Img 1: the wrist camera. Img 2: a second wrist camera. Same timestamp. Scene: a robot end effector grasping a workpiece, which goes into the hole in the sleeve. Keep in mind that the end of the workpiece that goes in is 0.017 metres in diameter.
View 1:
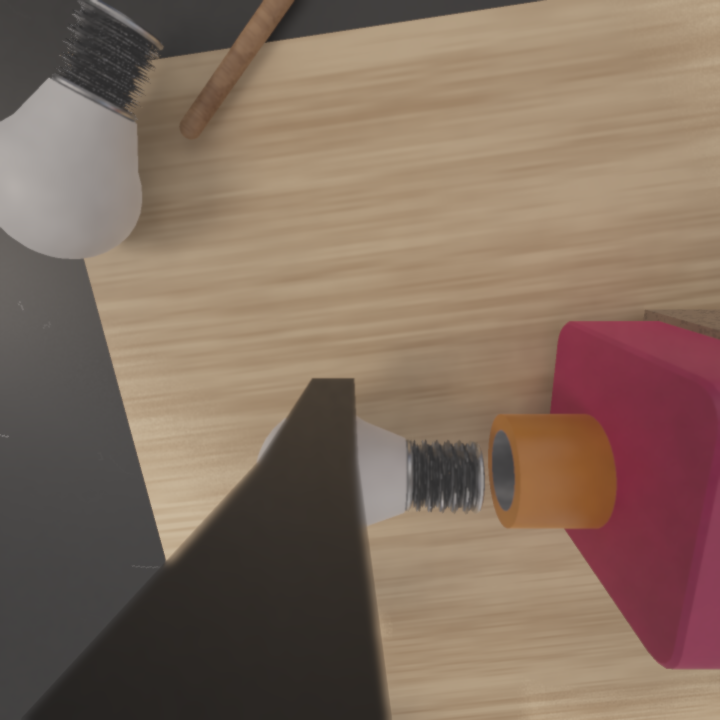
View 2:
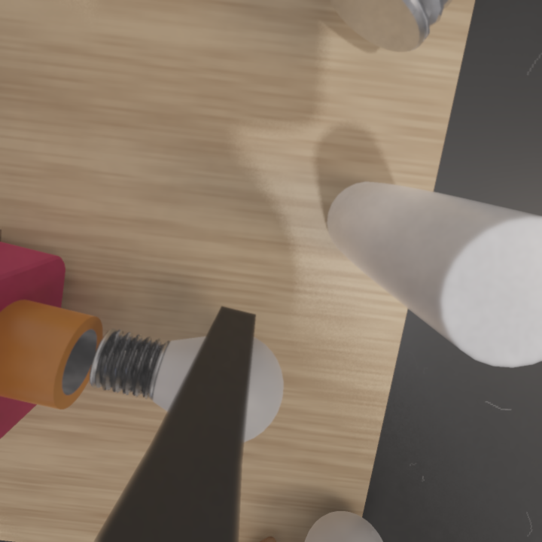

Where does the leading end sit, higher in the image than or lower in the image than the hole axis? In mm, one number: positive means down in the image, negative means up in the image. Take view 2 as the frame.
-2.5

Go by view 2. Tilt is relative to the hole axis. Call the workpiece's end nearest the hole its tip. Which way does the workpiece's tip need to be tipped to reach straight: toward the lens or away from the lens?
Away from the lens, by 2°.

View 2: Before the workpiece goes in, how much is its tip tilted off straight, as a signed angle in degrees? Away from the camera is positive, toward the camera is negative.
-2°

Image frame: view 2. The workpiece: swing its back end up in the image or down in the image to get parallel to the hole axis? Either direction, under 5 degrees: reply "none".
none
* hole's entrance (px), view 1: (502, 469)
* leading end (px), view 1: (477, 477)
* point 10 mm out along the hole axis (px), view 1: (458, 469)
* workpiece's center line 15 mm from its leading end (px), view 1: (412, 475)
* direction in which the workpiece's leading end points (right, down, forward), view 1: [1.00, 0.02, -0.03]
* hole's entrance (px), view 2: (80, 361)
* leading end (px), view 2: (102, 356)
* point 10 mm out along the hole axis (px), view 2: (116, 369)
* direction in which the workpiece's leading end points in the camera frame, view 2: [-0.97, -0.25, -0.09]
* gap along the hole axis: 5.3 mm
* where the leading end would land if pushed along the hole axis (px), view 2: (83, 352)
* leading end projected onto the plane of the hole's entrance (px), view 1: (500, 477)

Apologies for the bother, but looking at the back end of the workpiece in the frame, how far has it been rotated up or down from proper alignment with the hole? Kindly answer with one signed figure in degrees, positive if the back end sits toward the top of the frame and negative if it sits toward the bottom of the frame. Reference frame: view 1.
+2°

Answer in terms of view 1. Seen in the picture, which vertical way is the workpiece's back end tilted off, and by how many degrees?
Up, 2°
